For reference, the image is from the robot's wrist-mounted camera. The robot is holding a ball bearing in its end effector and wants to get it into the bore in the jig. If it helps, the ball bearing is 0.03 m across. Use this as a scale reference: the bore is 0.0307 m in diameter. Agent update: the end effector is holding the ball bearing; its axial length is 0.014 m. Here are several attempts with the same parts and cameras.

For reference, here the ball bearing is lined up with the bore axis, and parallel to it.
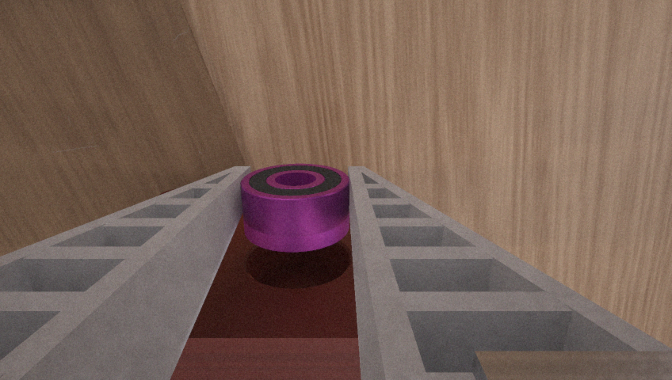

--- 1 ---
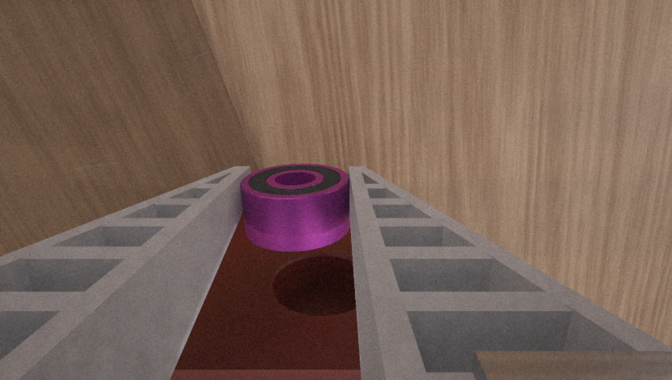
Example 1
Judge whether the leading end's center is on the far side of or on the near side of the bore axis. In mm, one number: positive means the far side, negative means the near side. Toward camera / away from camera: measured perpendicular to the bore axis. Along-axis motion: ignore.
0.7
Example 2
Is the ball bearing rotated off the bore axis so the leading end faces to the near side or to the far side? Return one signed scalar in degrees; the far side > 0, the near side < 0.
-1
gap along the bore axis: 18.5 mm

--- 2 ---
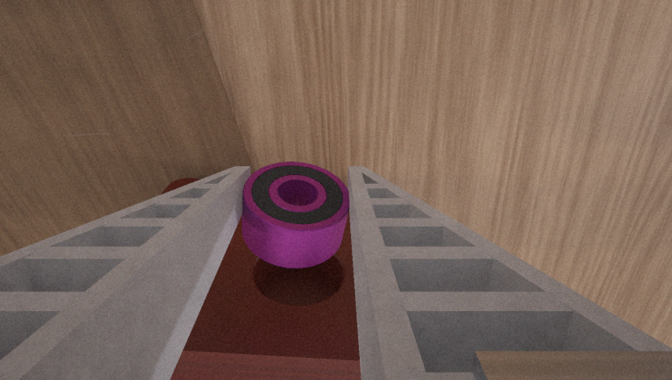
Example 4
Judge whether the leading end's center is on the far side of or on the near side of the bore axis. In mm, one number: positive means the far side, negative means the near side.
-5.3
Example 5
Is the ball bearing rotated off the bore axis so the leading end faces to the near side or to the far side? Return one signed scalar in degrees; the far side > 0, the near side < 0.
9
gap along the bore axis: 20.7 mm

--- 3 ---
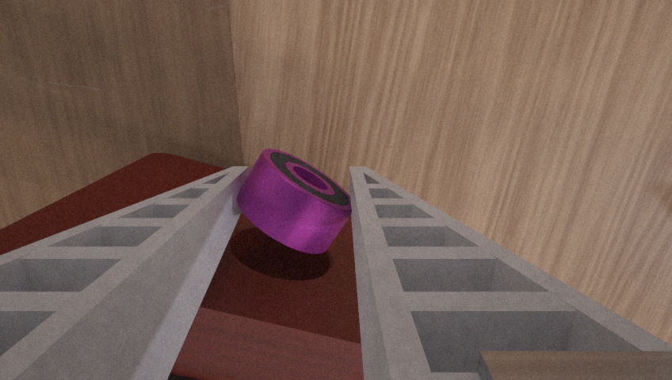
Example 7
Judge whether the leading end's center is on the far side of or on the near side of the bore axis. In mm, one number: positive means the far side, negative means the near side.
-3.4
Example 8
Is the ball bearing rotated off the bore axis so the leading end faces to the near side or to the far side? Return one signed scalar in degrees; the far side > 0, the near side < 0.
-2
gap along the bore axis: 11.2 mm

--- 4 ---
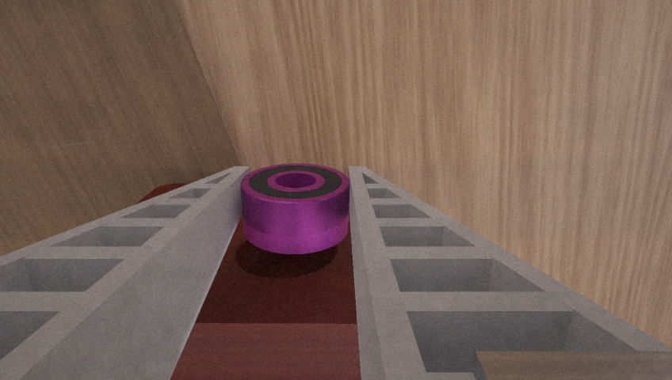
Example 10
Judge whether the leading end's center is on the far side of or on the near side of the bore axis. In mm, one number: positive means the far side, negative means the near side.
-4.8
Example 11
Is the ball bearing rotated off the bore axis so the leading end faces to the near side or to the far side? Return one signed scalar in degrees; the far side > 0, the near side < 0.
2
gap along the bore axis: 9.8 mm

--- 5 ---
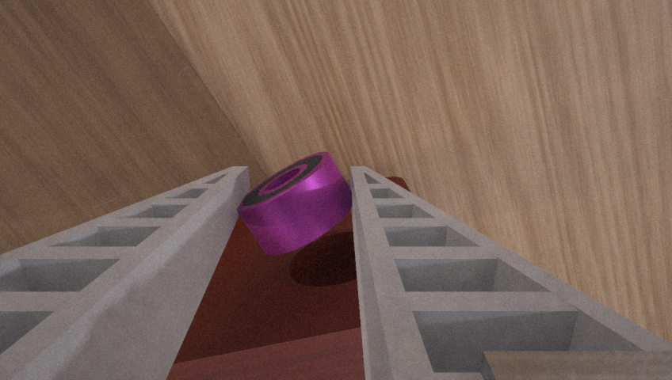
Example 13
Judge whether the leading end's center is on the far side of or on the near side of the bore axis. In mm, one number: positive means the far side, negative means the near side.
-0.8
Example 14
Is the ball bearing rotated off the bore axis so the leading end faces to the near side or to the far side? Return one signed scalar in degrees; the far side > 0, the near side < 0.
-3
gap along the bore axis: 13.1 mm

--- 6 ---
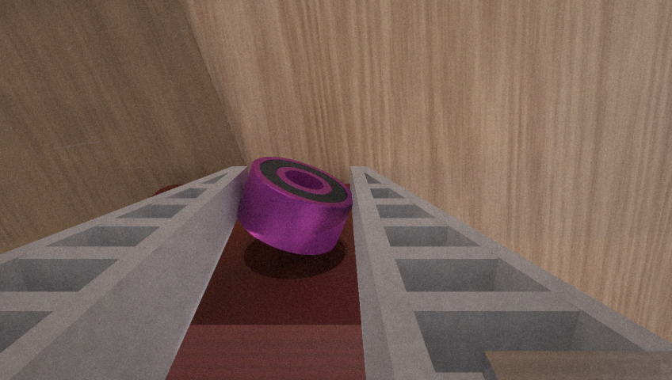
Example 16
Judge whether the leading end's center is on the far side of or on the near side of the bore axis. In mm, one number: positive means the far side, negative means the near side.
-2.7
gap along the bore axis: 9.9 mm

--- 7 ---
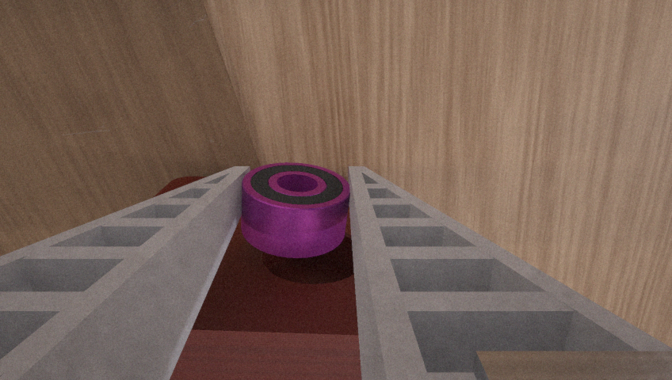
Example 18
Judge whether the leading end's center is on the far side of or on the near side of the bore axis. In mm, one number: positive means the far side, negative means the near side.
-0.1
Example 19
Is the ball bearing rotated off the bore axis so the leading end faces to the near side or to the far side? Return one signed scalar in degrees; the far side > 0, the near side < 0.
3
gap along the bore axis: 8.3 mm
